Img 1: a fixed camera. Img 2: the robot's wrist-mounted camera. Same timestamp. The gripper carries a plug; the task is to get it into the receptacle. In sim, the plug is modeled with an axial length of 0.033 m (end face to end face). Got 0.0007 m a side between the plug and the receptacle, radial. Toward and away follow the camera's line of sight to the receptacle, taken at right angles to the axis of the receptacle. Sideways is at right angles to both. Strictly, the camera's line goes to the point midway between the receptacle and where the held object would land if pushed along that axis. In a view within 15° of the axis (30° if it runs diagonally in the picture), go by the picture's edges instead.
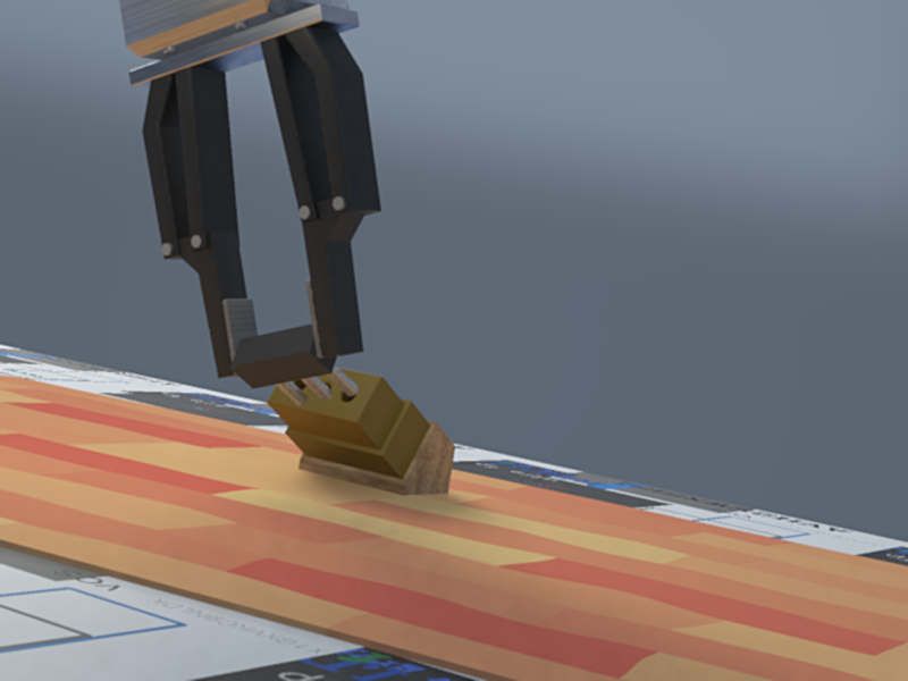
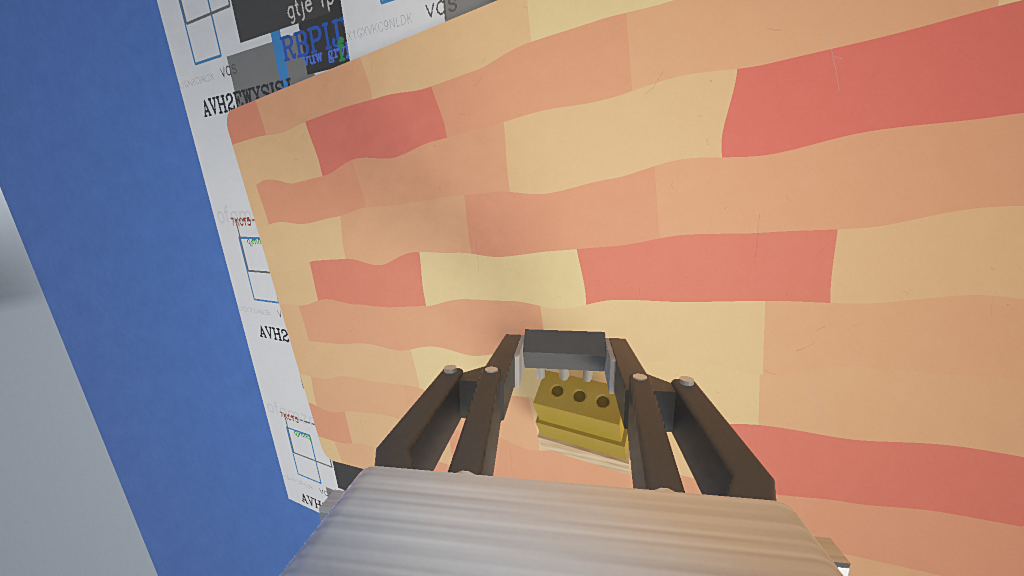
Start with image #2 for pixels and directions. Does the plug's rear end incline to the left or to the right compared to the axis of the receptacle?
right
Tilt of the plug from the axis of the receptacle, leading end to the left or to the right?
left
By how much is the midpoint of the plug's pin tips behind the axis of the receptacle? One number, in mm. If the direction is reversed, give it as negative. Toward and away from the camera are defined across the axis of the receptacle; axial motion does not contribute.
9.0
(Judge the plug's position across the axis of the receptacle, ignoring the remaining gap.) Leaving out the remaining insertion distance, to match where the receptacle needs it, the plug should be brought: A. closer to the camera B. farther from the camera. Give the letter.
A
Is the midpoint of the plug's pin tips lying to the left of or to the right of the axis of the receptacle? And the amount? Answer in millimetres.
5.3 mm left
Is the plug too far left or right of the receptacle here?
left
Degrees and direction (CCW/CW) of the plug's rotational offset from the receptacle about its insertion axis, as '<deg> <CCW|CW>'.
15 CCW
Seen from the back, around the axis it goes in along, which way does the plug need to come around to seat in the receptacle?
Clockwise
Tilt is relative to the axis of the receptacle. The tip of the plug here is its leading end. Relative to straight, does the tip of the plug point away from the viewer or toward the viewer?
away
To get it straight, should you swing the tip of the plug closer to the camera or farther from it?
closer
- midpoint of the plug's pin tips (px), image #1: [327, 395]
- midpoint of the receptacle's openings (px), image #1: [323, 389]
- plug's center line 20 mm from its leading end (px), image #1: [294, 365]
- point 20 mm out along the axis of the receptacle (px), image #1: [297, 359]
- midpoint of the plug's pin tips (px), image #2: [563, 376]
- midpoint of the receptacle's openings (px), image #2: [579, 395]
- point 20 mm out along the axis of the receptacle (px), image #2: [574, 375]
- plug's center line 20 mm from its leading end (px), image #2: [564, 356]
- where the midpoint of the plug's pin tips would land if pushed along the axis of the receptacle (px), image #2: [565, 382]
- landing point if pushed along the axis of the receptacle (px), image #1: [335, 404]
